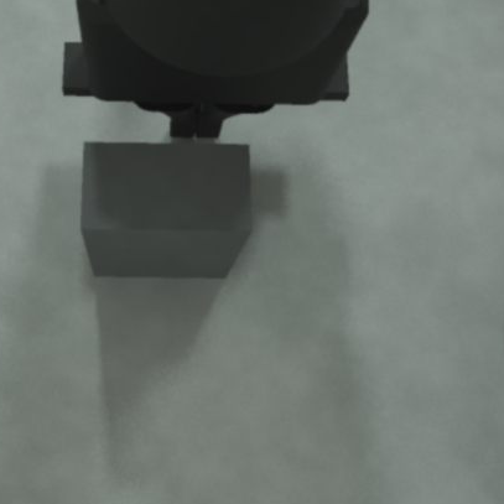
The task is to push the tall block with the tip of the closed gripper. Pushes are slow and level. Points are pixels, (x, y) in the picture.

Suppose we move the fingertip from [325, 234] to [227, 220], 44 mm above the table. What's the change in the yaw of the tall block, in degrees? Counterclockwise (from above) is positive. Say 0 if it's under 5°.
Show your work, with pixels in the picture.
In the picture, it goes mostly left.
The center of mass is at [162, 218]. Projected to the push's height, it's at [163, 209].
The push's line passes through the center of mass.
Pushing left, through the center of mass, slides it with almost no turn.
Answer: 0
